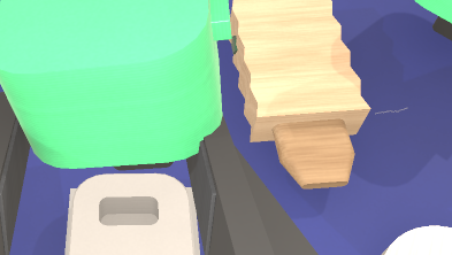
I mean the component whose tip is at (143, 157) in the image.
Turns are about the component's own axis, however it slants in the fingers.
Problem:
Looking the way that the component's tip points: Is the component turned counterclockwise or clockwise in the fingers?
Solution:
Clockwise

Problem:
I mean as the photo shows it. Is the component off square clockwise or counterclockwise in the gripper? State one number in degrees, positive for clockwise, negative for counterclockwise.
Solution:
5
